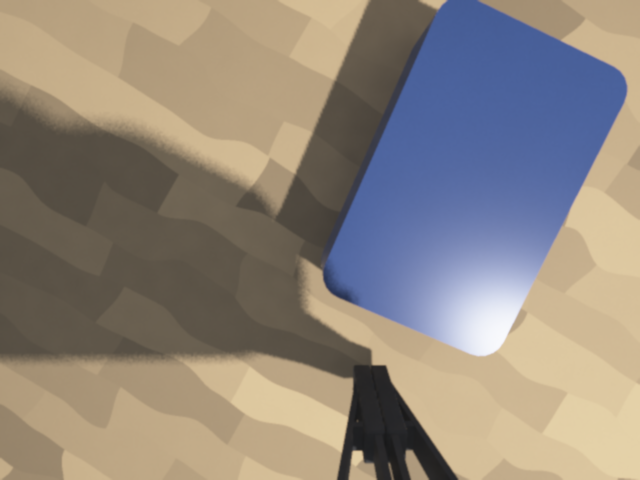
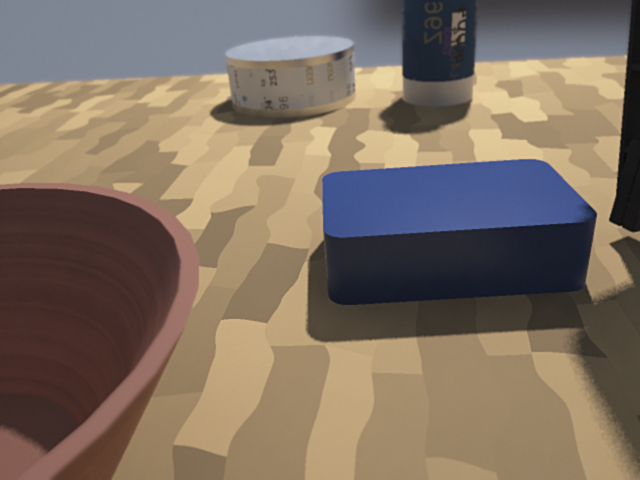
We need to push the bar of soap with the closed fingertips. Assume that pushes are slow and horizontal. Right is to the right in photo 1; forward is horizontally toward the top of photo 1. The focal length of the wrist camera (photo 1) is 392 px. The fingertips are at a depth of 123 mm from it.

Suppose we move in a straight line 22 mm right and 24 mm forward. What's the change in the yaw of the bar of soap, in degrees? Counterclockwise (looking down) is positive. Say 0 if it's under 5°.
9
